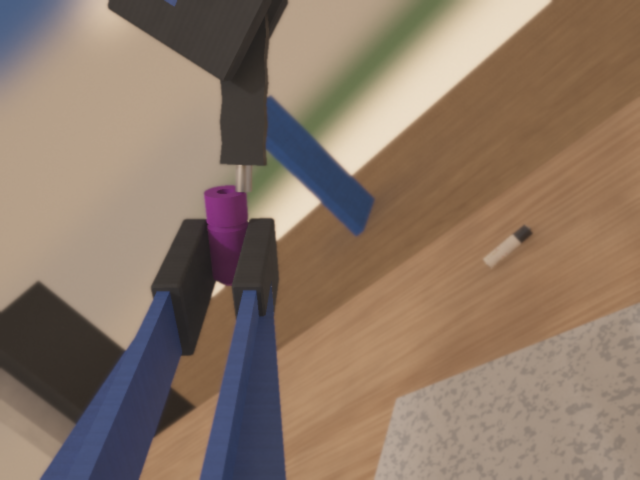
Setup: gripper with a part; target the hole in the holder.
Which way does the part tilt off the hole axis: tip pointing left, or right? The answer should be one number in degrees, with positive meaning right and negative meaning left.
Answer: -5
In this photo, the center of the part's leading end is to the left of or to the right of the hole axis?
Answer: right
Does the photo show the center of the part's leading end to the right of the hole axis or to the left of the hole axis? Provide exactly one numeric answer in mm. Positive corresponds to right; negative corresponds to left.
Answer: 4.4
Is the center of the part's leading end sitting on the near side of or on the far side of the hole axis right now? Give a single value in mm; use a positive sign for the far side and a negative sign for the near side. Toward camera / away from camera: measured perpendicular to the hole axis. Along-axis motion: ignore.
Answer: -3.3
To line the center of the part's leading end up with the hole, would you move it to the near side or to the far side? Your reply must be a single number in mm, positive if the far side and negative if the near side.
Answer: 3.3
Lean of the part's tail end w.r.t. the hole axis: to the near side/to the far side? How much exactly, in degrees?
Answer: 14 degrees to the far side
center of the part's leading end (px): (243, 191)
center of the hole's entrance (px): (225, 191)
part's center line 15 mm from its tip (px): (244, 127)
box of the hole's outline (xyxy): [216, 188, 233, 194]
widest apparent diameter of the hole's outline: 17 px
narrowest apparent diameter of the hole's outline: 5 px
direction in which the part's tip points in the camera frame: [-0.03, 0.99, 0.15]
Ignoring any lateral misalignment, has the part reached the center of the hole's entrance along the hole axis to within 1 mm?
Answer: yes
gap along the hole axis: 0.6 mm
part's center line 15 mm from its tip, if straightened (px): (238, 128)
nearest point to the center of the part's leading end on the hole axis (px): (224, 188)
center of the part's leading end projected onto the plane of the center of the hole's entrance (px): (243, 194)
